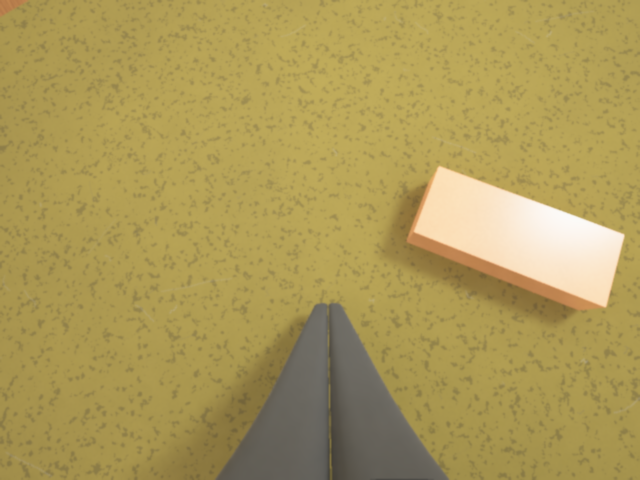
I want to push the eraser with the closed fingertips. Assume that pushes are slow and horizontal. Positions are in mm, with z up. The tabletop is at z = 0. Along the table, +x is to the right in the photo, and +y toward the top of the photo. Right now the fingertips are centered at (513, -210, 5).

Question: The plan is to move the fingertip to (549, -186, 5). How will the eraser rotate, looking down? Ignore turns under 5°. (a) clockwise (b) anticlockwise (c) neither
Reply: a

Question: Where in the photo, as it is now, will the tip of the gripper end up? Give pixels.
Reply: (452, 222)
